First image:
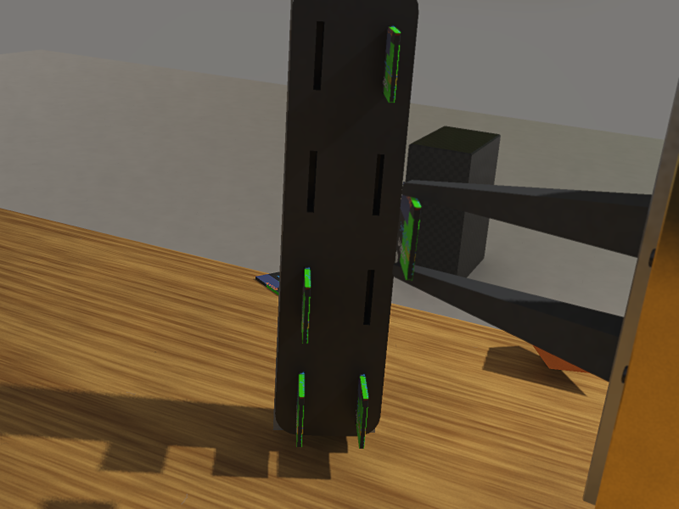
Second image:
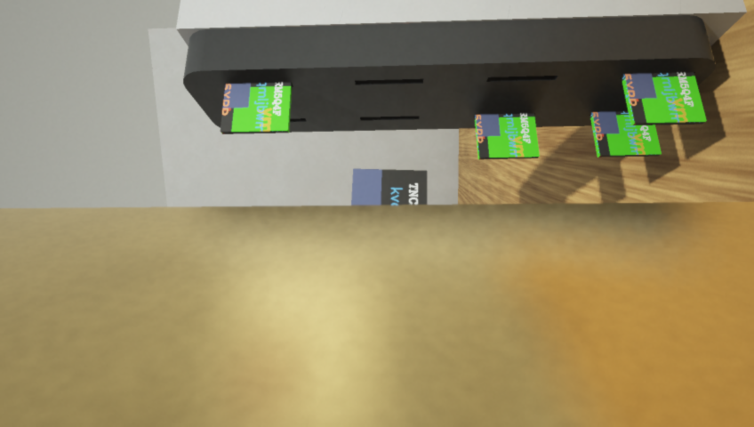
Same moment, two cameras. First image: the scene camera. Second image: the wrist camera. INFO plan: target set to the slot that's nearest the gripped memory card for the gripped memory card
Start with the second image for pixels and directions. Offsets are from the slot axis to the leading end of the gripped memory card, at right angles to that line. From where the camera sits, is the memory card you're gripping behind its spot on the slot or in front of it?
In front

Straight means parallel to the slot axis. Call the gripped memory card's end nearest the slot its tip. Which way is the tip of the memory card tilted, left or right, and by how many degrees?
Right, 2 degrees

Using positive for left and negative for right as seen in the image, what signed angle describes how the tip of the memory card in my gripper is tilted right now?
-2°

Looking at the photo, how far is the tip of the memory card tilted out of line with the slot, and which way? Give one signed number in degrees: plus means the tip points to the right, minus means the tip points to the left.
2°
